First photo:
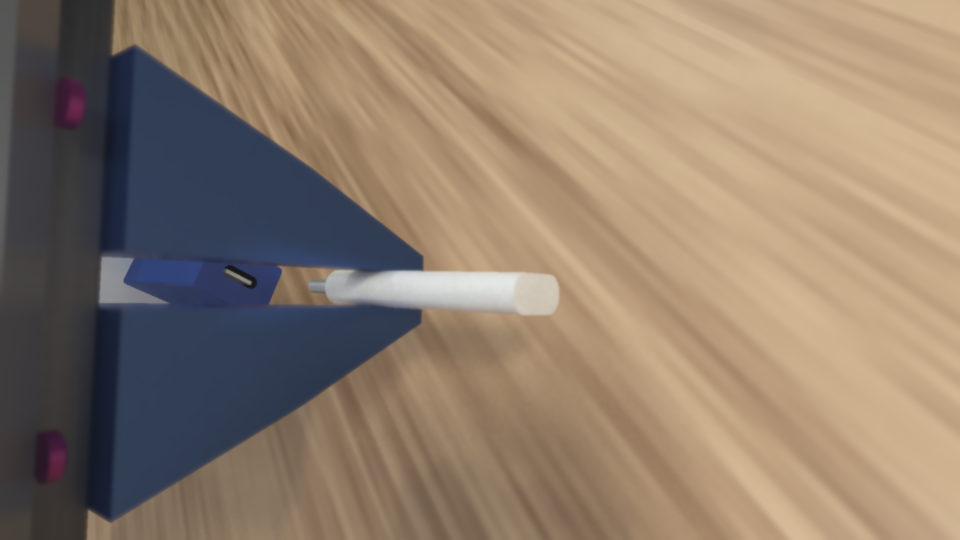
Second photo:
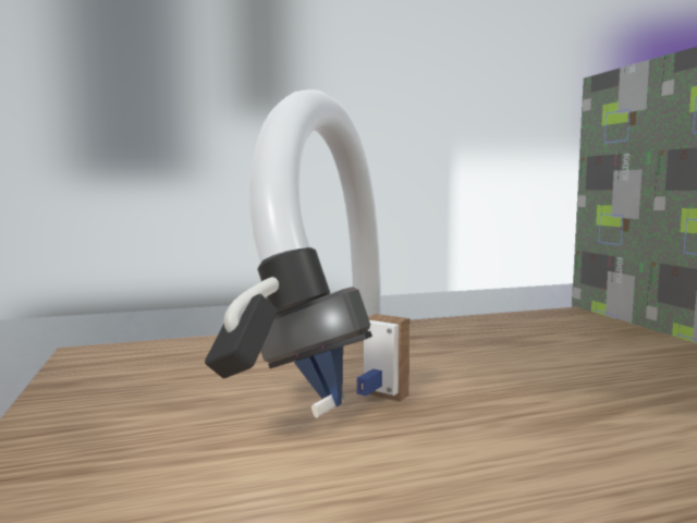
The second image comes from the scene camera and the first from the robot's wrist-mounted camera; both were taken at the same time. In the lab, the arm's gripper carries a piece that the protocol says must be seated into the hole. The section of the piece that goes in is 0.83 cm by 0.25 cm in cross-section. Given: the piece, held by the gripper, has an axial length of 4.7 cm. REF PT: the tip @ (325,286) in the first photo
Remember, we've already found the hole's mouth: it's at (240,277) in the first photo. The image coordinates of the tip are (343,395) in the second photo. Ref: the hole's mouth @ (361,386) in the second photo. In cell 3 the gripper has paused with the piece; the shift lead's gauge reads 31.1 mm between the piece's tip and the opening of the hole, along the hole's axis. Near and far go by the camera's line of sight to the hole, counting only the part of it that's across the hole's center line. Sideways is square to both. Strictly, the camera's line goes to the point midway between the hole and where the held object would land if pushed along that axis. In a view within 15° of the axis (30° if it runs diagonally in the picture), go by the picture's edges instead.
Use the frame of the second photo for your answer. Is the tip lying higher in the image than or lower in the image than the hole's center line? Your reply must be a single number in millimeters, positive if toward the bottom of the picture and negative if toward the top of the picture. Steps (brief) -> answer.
Tip at (343,395), hole at (361,386)
Gap along the axis ≈ 31.1 mm
Pushed straight in, it lands at (359,385)
Its miss has a component of 1.8 px toward the top of the picture
Scale that way ≈ 0.98 px/mm
Offset = 1.8 / 0.98 = 1.8 mm
Answer: -1.8

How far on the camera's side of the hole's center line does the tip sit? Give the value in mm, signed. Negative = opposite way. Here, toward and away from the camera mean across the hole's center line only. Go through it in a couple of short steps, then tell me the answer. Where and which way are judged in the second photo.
The second photo: tip at (343,395), hole at (361,386)
The first photo: tip at (325,286), hole at (240,277)
Let g be the gap along the axis, d the offset away from the second photo's camera, and s the offset downward in the second photo
s ≈ -1.8 mm
In the second photo it looks 19.7 mm out along the axis: 0.61 g + 0.79 d = 19.7
In the first photo it looks 1.3 mm across the axis (down is positive): 0.98 d - 0.2 s = 1.3
Solving: g = 31.1 mm, d = 1.0 mm
Answer: -1.0

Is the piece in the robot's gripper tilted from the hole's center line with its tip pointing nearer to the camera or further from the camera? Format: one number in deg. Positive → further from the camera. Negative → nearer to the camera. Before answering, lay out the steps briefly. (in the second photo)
If it were straight, the piece would be seen about 40° from end-on
It's seen about 40° from end-on
Its back end leans 40 - 40 = 0°
Answer: 0

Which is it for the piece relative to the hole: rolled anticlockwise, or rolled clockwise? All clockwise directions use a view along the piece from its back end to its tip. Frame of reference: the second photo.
Anticlockwise
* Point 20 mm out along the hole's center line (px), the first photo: (296,278)
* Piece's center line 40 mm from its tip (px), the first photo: (497,292)
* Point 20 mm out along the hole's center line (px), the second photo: (351,392)
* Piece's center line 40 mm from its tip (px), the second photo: (319,408)
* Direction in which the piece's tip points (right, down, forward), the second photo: [0.55, -0.11, 0.83]
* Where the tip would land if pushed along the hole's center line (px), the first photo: (234,282)
